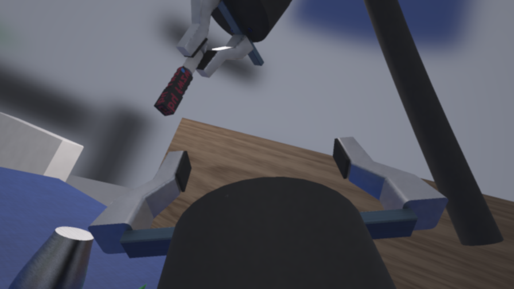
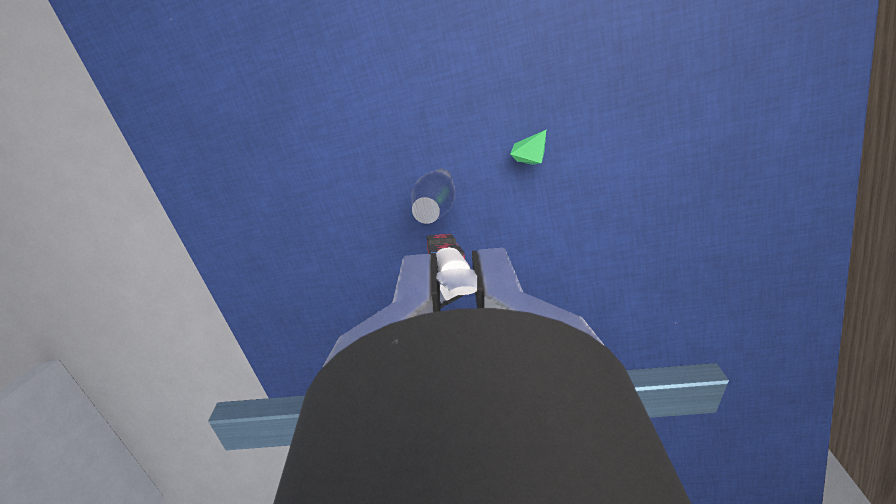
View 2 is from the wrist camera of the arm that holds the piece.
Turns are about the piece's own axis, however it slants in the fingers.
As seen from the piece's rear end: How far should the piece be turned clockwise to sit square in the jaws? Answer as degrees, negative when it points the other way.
-2
